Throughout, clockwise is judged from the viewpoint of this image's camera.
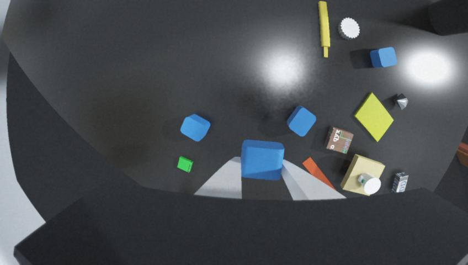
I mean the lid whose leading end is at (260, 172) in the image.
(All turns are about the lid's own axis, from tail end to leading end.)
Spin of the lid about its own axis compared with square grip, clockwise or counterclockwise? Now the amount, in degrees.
Clockwise, 7°
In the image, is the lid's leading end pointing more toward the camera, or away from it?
Away
